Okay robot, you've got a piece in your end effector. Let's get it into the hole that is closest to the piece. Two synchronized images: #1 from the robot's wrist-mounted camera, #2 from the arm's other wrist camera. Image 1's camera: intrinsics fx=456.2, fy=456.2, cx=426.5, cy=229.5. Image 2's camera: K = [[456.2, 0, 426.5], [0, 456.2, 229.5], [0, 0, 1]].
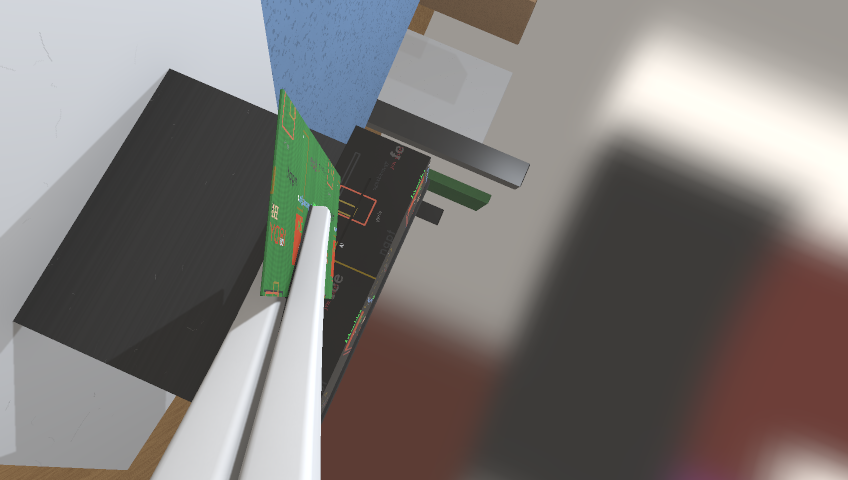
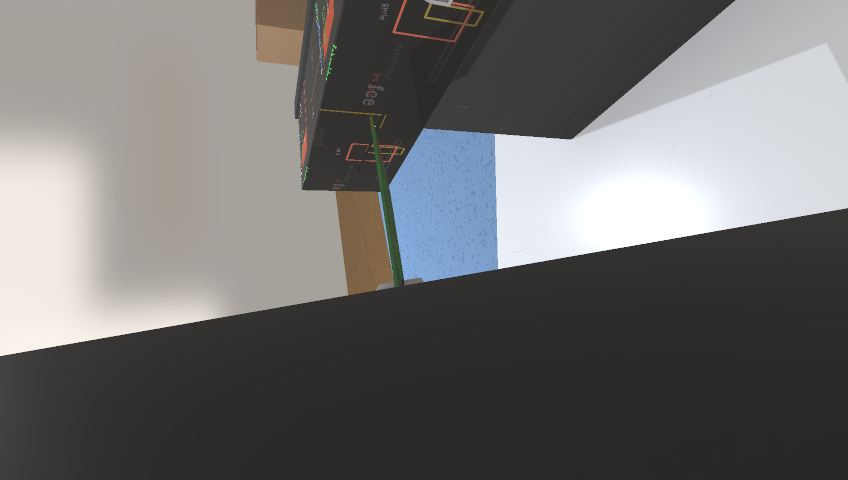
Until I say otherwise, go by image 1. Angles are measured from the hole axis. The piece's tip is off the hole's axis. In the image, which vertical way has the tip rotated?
Up
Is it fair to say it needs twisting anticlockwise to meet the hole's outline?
No
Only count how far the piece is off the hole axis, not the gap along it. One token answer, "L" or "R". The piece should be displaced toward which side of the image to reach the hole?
R
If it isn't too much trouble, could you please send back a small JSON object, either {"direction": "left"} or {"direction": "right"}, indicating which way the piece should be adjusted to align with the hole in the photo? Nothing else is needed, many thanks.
{"direction": "right"}
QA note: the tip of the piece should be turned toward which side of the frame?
Left
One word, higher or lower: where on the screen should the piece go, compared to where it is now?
higher
